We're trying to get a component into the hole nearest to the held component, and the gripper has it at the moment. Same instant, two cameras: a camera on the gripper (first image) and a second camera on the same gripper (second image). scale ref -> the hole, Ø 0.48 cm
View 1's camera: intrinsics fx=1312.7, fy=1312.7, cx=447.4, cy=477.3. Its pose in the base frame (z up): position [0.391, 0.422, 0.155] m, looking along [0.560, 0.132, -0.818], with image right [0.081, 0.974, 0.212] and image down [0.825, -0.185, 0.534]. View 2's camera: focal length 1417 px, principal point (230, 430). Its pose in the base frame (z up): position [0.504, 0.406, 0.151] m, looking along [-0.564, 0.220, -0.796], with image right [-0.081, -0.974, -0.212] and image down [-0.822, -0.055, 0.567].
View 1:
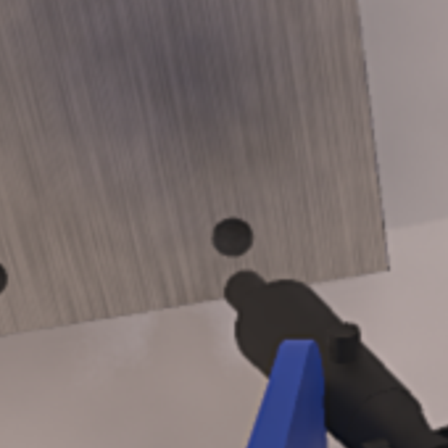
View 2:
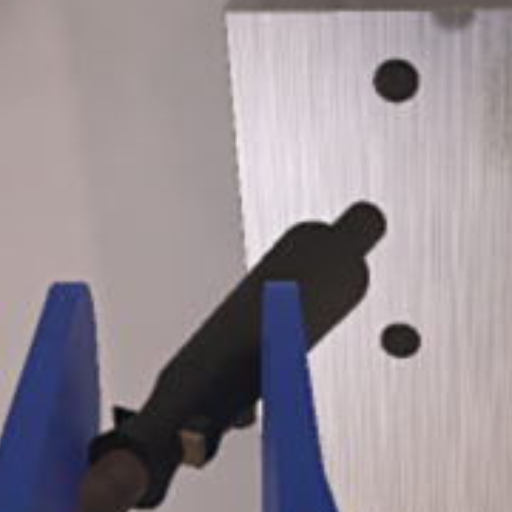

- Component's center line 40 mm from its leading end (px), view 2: (135, 462)
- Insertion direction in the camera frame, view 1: [-0.21, -0.53, 0.82]

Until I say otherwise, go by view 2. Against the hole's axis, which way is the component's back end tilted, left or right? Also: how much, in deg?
Left, 16°

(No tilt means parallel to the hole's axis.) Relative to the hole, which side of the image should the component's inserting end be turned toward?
Left

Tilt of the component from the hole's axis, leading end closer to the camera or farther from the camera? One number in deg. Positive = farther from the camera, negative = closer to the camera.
-5

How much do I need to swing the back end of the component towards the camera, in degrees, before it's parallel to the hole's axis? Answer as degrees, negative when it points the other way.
5

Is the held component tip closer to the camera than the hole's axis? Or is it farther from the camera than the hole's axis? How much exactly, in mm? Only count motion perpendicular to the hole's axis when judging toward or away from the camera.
Farther, 4 mm
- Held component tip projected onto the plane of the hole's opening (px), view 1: (226, 203)
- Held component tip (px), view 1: (243, 289)
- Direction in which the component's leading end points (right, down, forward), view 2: [0.48, -0.53, 0.70]
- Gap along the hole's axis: 23 mm

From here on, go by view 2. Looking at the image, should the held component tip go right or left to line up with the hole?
Left

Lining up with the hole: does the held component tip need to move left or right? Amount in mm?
Left, 1 mm
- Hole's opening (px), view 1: (232, 237)
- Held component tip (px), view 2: (366, 221)
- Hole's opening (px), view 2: (396, 81)
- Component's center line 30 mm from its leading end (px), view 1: (377, 419)
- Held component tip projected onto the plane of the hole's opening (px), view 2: (397, 120)
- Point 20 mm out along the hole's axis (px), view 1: (248, 313)

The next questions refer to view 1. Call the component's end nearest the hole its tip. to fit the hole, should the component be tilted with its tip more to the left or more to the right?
right

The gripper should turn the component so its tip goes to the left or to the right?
So the tip goes to the right.
